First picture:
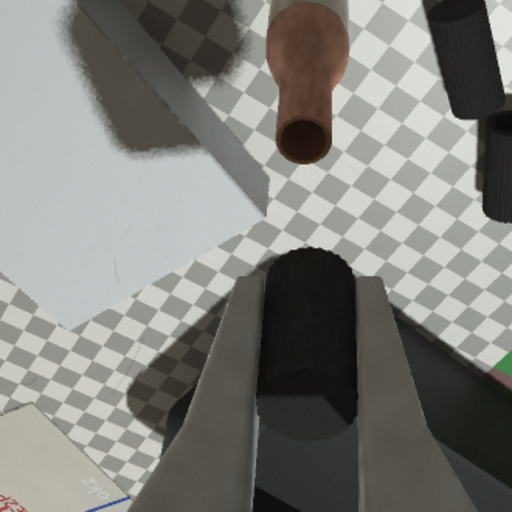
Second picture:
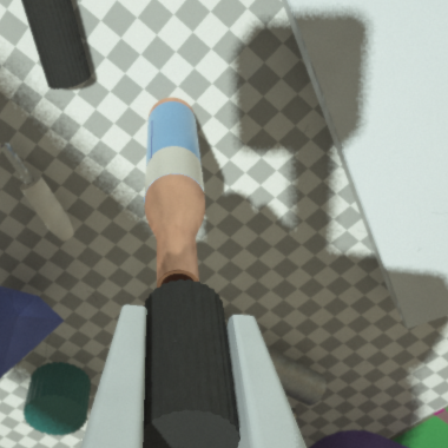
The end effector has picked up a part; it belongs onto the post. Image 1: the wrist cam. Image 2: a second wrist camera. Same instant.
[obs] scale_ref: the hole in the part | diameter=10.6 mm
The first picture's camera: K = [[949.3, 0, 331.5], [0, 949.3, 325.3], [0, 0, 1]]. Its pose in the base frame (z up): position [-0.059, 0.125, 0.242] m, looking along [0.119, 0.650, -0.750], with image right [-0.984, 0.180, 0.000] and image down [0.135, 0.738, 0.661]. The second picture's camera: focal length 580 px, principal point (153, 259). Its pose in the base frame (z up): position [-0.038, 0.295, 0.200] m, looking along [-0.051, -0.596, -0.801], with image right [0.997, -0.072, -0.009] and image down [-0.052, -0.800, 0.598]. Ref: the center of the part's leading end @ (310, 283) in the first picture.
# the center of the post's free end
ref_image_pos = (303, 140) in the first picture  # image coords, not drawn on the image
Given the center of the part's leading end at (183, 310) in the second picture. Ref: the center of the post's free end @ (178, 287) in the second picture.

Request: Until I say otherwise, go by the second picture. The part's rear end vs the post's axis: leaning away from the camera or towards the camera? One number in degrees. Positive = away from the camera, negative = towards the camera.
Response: +1
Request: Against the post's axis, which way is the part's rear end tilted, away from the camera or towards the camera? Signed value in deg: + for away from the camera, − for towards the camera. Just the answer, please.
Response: +1
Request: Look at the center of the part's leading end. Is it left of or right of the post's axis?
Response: Right
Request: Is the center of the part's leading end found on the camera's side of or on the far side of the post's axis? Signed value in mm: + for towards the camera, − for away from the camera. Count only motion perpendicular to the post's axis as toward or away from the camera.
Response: +13.5
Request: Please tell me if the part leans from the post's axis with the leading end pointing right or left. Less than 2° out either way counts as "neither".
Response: neither
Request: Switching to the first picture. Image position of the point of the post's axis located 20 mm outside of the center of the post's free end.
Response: (300, 204)
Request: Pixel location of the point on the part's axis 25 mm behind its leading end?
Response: (307, 388)
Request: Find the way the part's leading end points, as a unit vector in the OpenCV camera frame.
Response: [0.00, -0.65, 0.76]
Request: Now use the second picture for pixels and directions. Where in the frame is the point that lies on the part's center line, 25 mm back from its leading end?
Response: (188, 421)
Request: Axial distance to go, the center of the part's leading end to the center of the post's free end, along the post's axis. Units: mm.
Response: 23.2 mm
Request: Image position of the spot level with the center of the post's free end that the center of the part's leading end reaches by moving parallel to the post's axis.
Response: (179, 239)
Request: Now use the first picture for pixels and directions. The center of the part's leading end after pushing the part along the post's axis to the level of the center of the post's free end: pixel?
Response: (312, 204)
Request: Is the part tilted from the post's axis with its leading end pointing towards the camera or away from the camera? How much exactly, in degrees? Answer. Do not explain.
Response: Away, 1°
